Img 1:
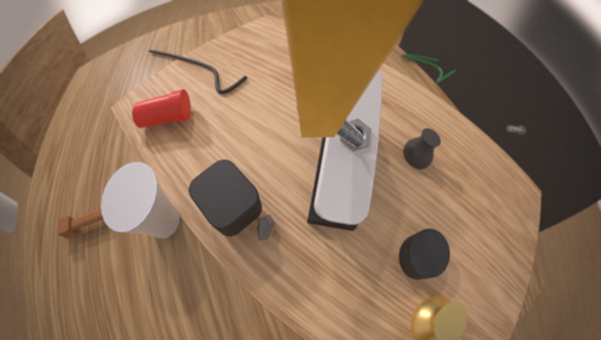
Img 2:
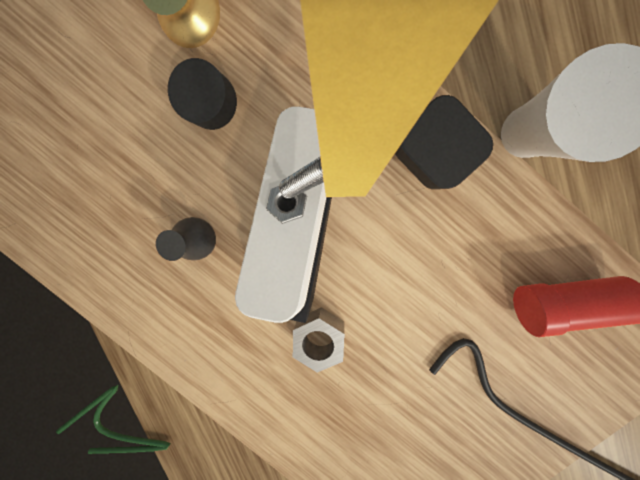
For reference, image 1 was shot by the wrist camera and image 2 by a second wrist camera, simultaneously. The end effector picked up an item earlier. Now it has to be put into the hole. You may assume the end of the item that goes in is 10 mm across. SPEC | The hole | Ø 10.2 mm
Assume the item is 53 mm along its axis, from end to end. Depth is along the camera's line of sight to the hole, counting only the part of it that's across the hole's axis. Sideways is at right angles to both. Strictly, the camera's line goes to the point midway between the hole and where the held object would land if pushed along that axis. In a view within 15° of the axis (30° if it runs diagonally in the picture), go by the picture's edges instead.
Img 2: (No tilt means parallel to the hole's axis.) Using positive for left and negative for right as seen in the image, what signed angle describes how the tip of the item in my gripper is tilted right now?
28°
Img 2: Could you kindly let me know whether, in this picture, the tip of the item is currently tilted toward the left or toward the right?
The tip is tilted toward the left.
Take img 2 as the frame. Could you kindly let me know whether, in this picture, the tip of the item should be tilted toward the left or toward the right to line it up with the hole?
The tip should be tilted toward the right.
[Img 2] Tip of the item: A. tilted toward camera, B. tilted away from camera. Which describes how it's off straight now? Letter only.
B
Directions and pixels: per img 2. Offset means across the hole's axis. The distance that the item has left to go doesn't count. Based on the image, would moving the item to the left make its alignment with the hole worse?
No
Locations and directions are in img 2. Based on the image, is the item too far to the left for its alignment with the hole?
No
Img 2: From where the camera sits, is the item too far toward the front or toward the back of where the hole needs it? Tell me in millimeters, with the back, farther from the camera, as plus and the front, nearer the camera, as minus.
+4.5 mm
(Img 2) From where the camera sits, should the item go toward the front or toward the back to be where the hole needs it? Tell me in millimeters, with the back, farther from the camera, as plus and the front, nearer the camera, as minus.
-4.5 mm
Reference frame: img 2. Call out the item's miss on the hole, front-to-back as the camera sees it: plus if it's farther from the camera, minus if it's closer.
+4.5 mm
